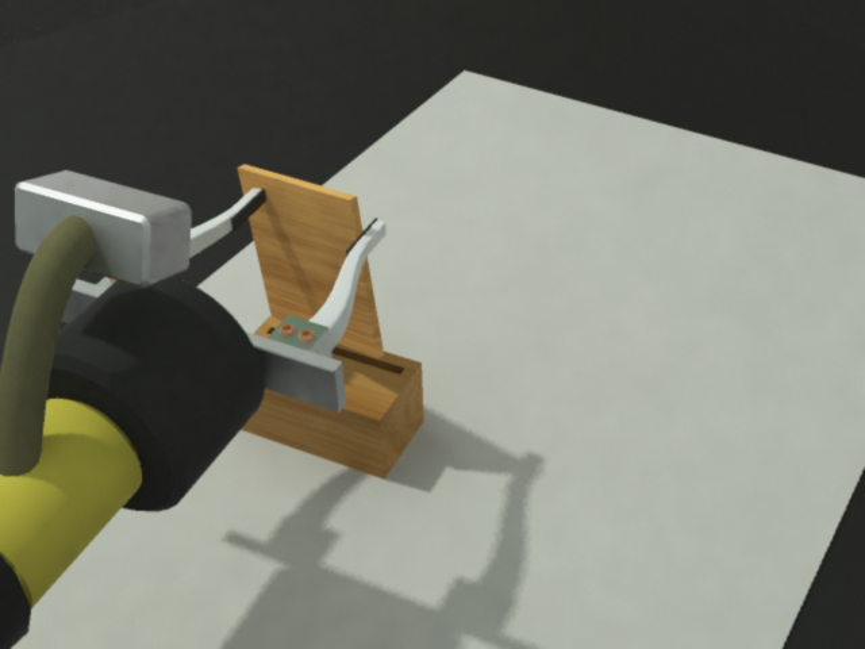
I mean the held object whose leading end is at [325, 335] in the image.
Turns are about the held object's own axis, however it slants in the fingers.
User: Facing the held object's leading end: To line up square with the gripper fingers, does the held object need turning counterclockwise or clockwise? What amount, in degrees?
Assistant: 16° clockwise

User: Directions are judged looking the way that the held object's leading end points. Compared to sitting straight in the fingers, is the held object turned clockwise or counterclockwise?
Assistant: Clockwise

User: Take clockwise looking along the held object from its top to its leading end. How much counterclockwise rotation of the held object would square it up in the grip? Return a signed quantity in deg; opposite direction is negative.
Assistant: 16
